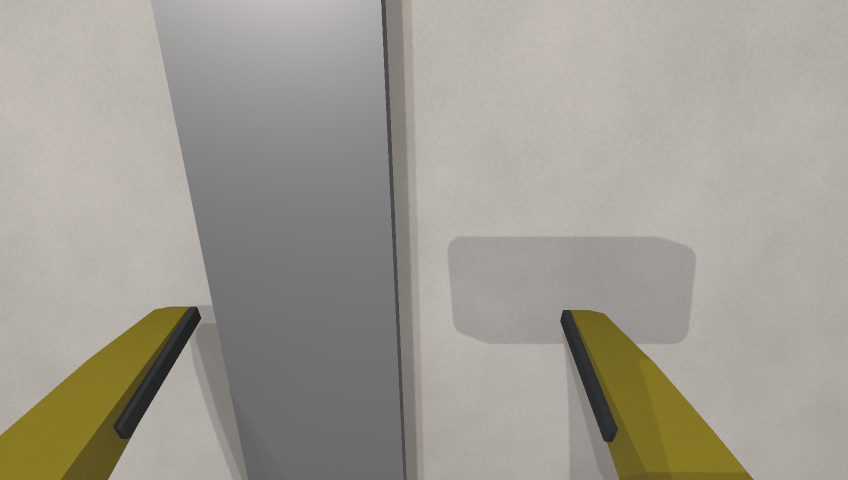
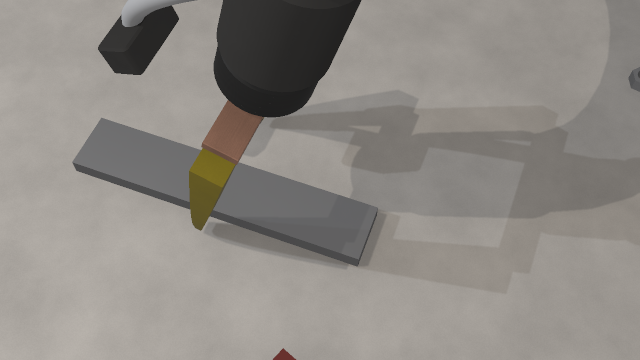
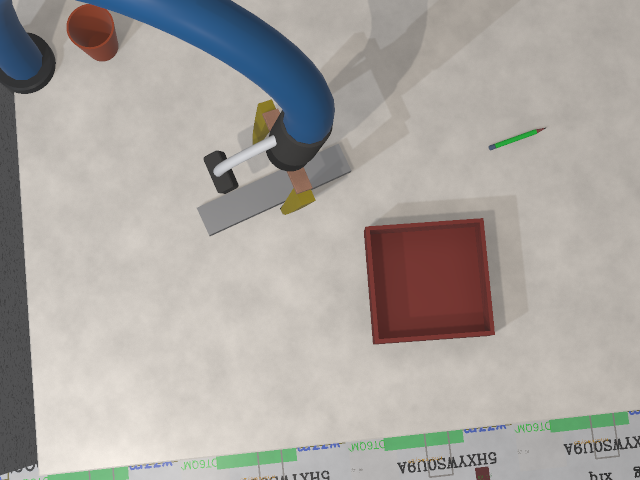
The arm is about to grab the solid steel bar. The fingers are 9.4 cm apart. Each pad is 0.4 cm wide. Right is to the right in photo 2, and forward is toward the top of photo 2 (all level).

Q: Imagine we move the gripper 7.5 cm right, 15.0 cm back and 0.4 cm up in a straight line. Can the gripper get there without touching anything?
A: No
